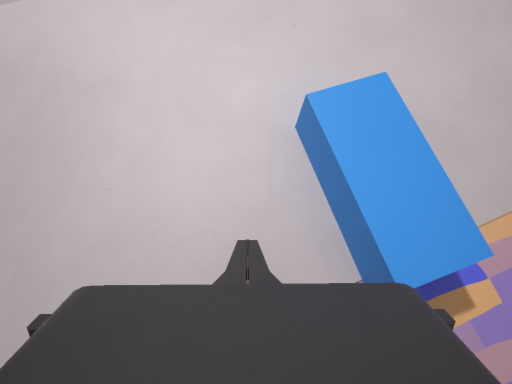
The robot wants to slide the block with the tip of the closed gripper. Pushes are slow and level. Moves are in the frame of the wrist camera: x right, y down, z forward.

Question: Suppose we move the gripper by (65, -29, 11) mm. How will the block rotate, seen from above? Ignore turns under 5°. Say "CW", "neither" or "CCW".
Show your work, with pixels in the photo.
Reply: The push goes from (247, 244) to (356, 192).
In the photo, it goes mostly right.
The center of mass is at (375, 179). Projected to the push's height, it's at (368, 184).
The push's line passes through the center of mass.
Pushing right, through the center of mass, slides it with almost no turn.
Answer: neither

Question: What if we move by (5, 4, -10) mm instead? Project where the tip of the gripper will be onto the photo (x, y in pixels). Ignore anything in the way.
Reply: (256, 255)

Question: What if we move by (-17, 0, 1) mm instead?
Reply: (217, 243)
